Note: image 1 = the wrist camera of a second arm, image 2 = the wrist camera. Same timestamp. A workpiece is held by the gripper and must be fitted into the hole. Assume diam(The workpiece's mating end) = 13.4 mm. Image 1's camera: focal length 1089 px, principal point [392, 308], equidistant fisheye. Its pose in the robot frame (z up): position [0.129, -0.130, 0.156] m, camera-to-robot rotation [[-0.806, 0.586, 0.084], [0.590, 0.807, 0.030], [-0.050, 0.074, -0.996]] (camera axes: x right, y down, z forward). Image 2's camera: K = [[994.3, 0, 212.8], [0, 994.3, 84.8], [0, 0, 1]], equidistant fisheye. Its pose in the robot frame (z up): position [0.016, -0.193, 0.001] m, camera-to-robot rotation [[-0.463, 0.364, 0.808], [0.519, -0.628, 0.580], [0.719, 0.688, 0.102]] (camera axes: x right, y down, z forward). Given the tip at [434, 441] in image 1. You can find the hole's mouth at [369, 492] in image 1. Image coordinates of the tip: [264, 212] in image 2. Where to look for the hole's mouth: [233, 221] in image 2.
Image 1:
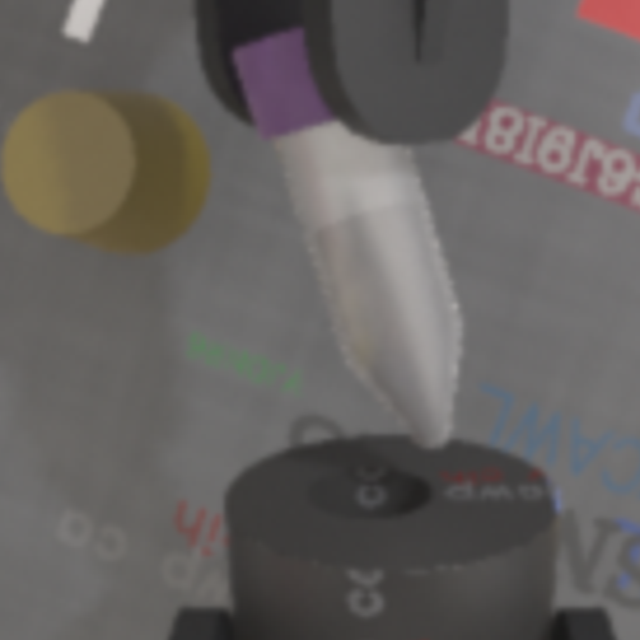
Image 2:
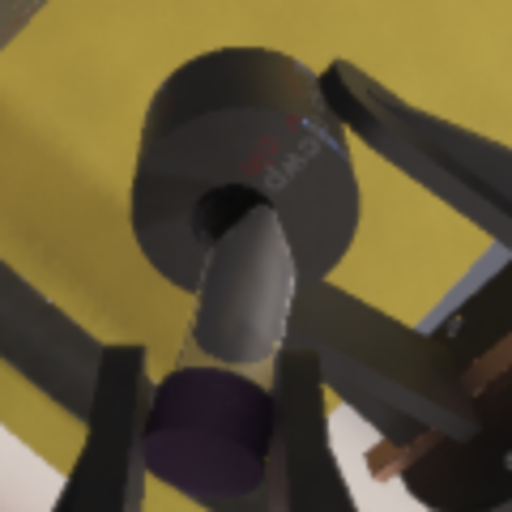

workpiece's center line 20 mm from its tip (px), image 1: [382, 273]
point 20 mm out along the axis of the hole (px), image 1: [368, 322]
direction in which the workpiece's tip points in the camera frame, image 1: [0.29, 0.93, 0.23]
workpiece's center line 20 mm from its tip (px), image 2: [241, 307]
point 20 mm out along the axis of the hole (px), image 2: [234, 291]
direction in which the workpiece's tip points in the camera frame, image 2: [0.20, -0.58, 0.79]
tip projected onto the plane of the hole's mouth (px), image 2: [263, 193]
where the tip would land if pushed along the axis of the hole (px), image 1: [433, 492]

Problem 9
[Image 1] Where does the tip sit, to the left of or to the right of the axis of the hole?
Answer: right

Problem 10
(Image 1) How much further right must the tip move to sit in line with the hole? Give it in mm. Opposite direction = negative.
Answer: -7.2

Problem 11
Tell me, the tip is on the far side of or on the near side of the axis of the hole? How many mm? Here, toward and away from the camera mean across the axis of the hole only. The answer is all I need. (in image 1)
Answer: 0.0 mm

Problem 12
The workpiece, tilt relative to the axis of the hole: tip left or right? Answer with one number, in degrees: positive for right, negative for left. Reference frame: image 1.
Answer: 17

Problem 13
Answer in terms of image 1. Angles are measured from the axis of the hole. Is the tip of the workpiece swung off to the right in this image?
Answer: Yes.

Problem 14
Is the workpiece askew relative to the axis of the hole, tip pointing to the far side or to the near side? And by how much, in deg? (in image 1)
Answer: 0°
